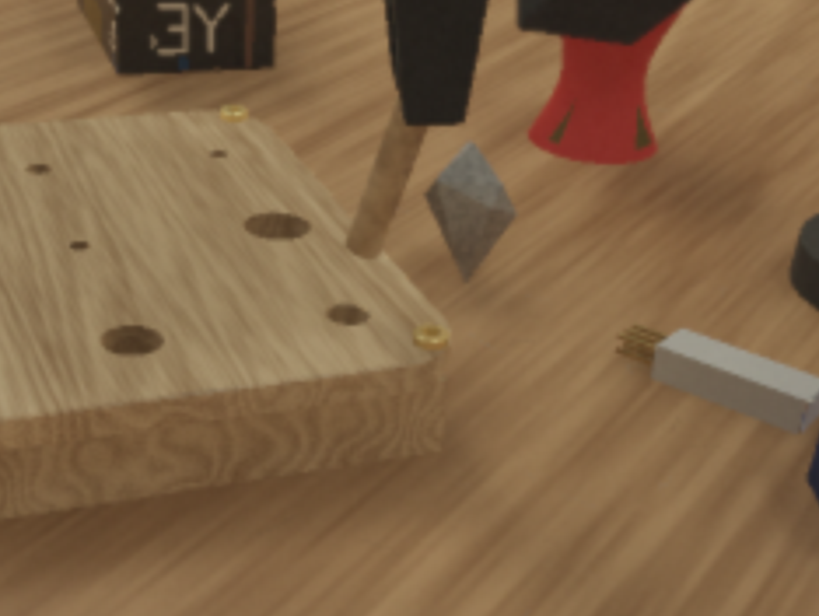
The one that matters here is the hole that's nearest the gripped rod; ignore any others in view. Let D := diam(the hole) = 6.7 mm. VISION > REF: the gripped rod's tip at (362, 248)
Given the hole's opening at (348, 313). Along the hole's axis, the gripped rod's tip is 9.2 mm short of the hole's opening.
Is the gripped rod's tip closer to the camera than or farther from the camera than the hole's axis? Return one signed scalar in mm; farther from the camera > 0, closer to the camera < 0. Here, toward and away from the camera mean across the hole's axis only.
3.0

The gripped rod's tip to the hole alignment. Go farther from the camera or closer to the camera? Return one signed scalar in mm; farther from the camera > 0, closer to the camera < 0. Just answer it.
-3.0

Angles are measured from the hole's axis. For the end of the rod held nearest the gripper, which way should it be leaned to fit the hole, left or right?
left

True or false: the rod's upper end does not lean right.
false

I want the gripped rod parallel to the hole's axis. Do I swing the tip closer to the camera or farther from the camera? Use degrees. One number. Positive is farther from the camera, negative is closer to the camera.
-6

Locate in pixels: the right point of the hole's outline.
(370, 315)

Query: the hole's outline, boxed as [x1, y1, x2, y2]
[326, 304, 370, 324]

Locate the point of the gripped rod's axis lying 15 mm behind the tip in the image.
(396, 157)

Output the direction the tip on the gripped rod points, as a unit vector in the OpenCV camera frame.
[-0.30, 0.67, 0.68]

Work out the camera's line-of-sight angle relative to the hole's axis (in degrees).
64°

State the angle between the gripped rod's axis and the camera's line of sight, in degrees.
62°

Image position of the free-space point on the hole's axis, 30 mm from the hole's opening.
(361, 113)

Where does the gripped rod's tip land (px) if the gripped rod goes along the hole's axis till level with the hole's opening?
(358, 305)

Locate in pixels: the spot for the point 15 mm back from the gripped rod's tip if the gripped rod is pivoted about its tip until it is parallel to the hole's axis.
(369, 148)

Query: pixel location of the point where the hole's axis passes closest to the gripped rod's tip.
(352, 256)
